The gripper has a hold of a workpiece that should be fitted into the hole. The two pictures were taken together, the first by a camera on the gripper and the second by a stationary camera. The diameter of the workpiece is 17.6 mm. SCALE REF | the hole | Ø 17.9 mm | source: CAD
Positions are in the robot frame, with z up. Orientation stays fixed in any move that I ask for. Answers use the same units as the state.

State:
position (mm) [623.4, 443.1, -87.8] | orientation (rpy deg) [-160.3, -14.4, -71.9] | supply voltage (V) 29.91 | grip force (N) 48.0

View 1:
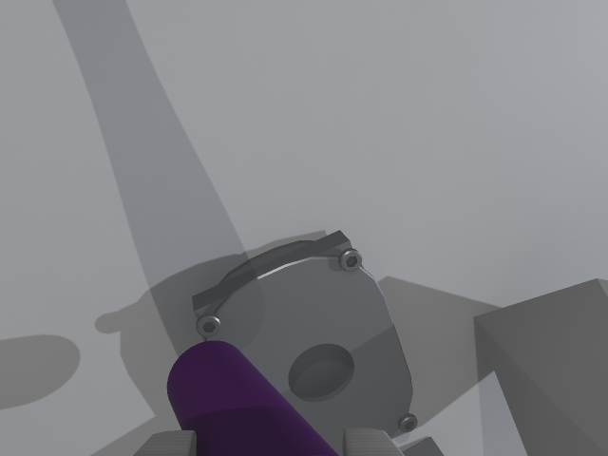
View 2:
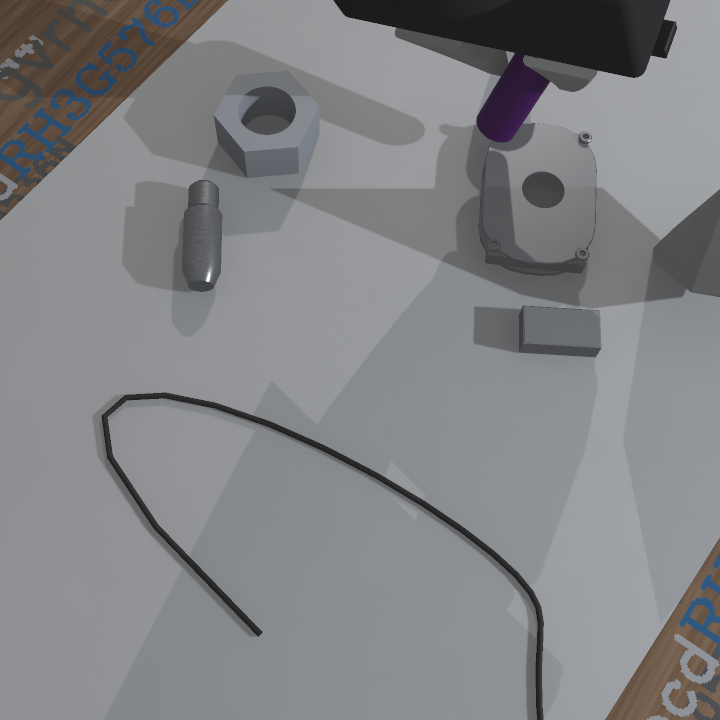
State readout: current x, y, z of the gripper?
[623.4, 443.1, -87.8]
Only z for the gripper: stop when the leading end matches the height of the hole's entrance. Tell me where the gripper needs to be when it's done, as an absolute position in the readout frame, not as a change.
[623.4, 443.1, -99.1]
